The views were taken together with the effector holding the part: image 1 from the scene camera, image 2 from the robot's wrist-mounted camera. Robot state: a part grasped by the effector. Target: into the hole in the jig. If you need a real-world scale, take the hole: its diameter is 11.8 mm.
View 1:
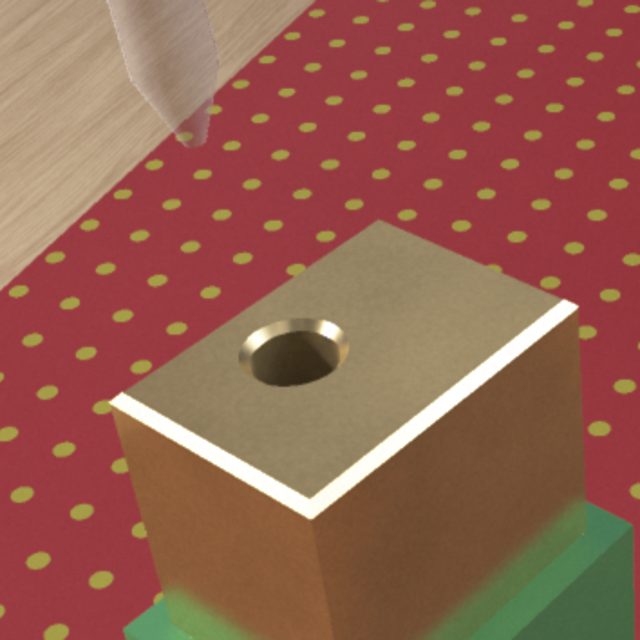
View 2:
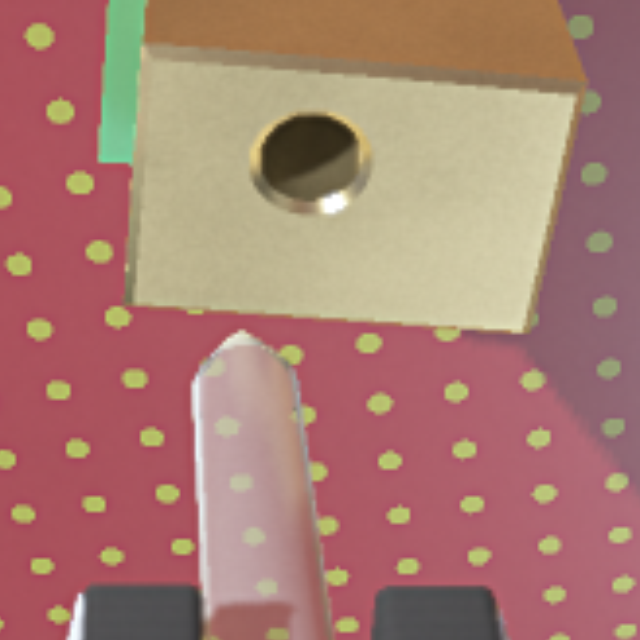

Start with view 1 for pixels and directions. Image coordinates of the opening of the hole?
(293, 351)

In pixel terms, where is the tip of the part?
(195, 142)

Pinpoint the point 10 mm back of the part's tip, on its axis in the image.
(172, 58)

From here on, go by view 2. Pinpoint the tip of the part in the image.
(241, 342)

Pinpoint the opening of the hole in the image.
(311, 163)

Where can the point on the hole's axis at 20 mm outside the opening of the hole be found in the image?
(319, 262)

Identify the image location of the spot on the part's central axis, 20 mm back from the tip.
(252, 455)

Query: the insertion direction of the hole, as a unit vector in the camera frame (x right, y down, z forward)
[0.00, -0.61, 0.79]

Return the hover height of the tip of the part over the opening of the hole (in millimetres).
35.0

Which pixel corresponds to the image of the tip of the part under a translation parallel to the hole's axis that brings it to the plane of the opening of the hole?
(236, 157)

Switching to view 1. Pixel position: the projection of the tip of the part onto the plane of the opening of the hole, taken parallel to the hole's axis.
(245, 385)

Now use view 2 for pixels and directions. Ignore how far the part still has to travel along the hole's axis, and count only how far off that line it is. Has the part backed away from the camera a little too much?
No

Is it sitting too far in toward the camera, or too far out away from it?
Too far in toward the camera

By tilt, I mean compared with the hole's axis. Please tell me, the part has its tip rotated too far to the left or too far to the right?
Too far to the left.

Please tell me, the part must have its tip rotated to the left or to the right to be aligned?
To the right.

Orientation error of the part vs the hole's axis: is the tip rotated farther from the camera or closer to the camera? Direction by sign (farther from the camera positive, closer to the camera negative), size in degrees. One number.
7.0

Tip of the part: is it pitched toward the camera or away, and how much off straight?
Away, 7.0°

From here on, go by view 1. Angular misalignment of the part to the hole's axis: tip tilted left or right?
Right
